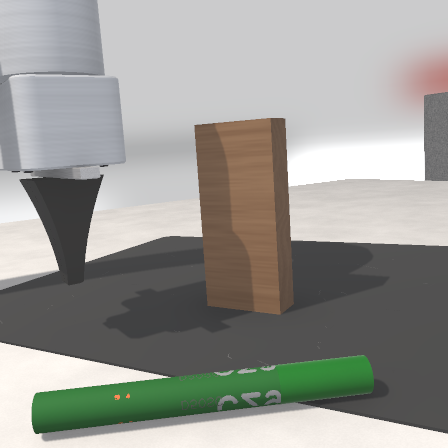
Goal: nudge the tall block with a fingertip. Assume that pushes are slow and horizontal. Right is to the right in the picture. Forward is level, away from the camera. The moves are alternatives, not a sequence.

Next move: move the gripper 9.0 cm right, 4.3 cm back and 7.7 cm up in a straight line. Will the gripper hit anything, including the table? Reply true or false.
false

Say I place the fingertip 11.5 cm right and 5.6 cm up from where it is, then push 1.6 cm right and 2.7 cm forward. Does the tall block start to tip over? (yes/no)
yes
